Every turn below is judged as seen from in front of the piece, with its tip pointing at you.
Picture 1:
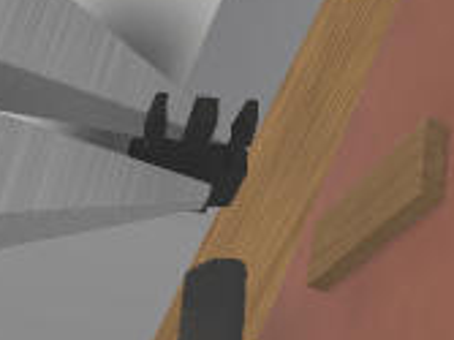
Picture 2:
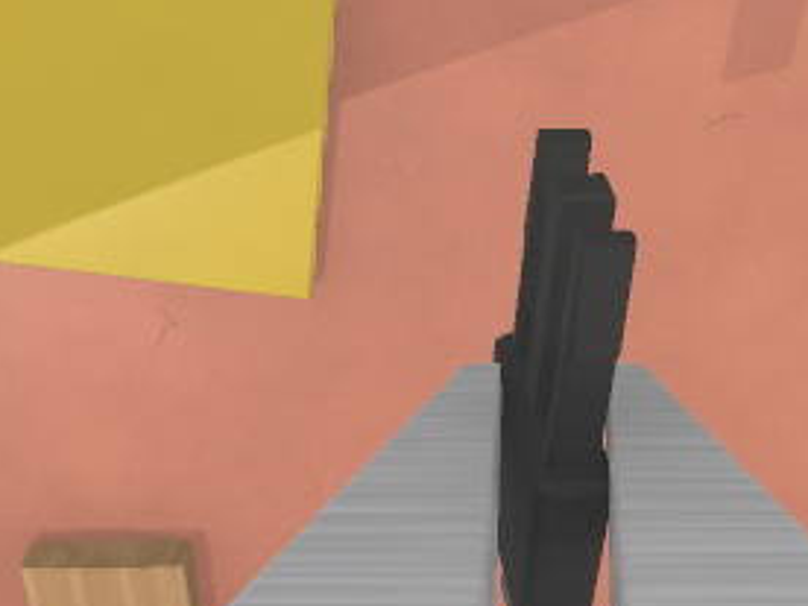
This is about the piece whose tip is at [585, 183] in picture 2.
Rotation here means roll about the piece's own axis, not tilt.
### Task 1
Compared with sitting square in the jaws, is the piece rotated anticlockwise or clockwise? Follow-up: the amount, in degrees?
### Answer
anticlockwise, 12°
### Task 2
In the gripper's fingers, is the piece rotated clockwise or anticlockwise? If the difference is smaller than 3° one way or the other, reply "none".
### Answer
anticlockwise
